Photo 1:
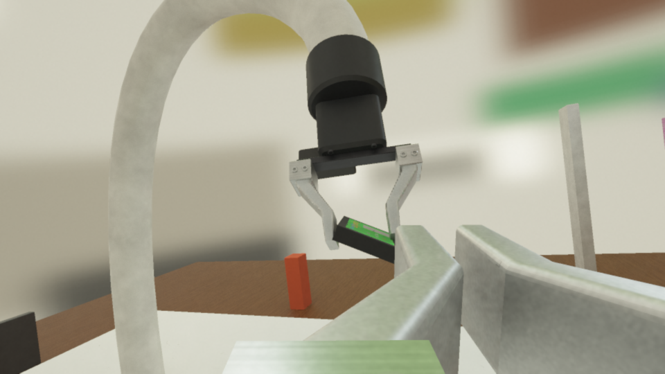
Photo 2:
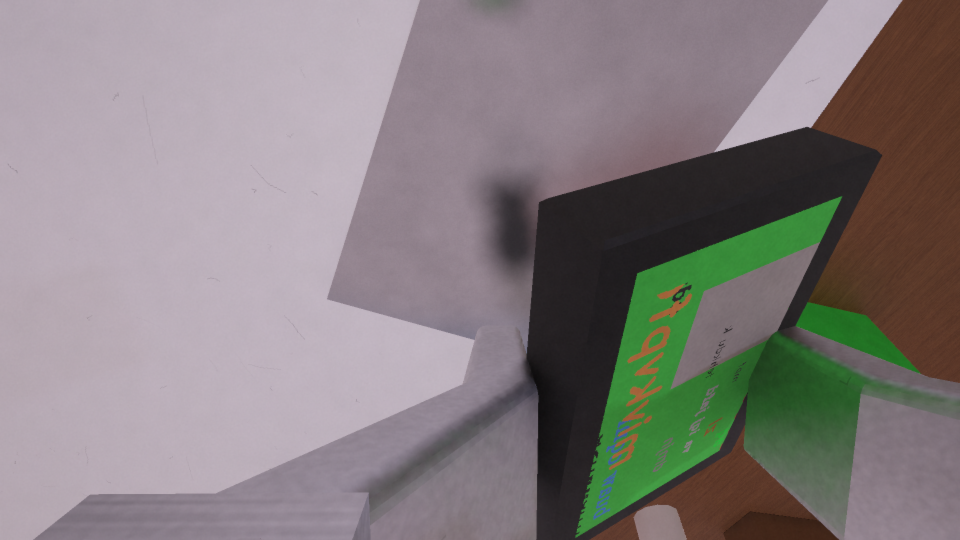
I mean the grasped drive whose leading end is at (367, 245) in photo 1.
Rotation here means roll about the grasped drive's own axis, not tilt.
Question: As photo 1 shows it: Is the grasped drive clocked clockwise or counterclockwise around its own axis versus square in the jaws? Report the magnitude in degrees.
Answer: clockwise, 27.8°
